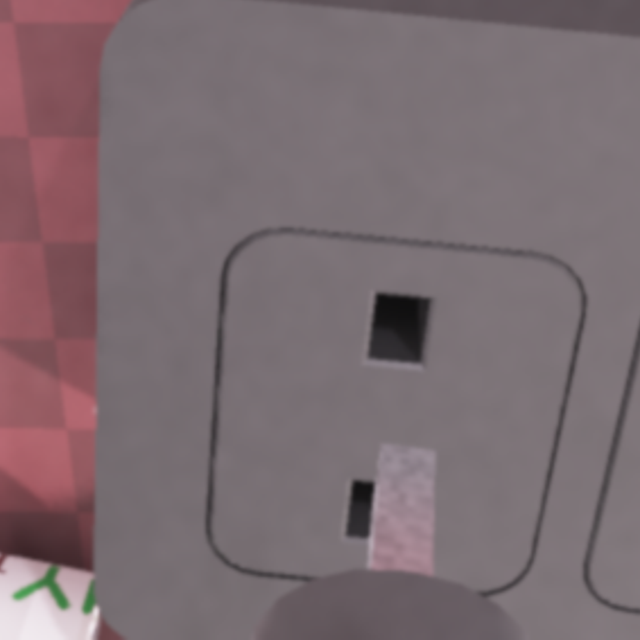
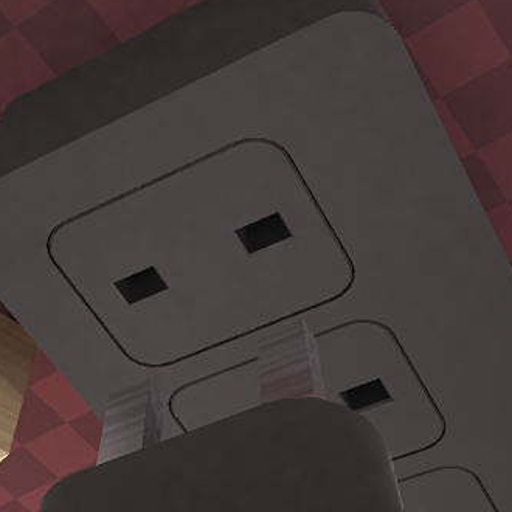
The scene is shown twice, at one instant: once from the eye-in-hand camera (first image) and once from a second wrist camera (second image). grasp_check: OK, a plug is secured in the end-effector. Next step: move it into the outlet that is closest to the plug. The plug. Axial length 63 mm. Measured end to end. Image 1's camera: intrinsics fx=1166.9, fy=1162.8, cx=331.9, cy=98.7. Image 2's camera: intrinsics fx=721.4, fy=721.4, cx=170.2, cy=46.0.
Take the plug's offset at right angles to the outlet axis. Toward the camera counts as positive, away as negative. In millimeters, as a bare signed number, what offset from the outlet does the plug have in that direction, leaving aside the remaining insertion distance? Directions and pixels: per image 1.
1

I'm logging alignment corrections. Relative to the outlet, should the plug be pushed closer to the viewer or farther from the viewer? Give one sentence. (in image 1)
It should be pushed farther from the viewer.

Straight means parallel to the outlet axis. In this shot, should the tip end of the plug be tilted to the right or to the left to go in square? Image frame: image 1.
It should be tilted to the left.

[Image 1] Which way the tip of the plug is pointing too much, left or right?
It points too much to the right.

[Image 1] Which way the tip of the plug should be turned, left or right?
It should be turned to the left.
